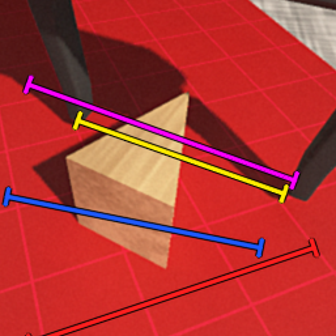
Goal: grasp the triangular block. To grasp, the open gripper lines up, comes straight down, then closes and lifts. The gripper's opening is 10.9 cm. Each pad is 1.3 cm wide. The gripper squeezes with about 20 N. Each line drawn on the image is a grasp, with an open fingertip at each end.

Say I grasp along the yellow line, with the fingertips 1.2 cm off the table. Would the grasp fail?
No
